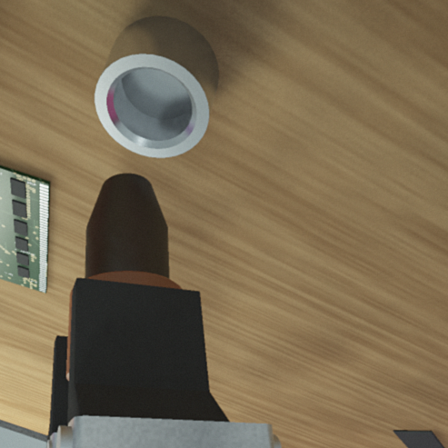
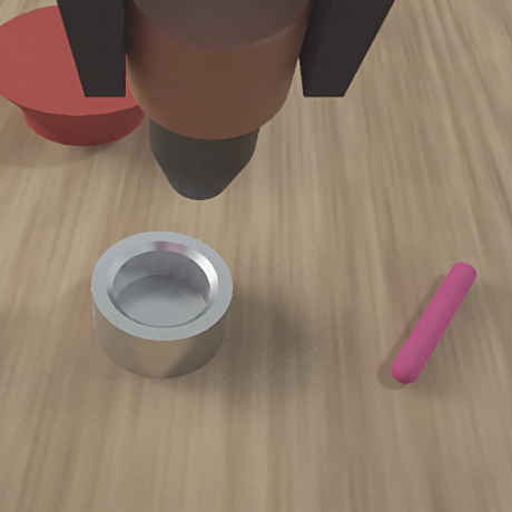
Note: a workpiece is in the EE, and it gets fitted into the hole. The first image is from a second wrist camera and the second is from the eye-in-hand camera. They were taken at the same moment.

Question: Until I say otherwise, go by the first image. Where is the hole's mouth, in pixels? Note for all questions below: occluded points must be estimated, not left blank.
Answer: x=150, y=111
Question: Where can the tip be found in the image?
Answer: x=127, y=189
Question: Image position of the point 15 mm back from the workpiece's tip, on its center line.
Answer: x=127, y=244
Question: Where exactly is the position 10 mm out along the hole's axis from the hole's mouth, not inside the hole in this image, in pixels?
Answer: x=142, y=136
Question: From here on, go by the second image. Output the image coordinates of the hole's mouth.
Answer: x=162, y=282
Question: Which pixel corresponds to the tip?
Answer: x=198, y=172
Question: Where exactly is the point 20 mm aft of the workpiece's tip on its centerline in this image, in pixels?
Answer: x=205, y=107
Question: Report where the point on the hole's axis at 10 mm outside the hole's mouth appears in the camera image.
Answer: x=163, y=253
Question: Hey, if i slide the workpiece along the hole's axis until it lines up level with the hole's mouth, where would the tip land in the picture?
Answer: x=187, y=283
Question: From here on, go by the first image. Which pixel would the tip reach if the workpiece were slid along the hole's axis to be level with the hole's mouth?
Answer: x=158, y=94
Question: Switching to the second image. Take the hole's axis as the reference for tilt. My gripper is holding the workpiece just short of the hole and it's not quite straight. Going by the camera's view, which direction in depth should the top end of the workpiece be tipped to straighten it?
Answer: Away from the camera
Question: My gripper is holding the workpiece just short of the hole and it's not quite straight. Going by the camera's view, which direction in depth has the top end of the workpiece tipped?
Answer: Toward the camera
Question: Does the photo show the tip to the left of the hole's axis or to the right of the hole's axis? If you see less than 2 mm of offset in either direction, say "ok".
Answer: Right
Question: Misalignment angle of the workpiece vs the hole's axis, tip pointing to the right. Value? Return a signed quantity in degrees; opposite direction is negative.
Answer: 0
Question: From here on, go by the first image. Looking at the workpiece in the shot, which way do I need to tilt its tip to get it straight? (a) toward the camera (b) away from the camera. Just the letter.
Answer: b
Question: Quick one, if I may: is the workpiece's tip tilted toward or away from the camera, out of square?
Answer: Toward
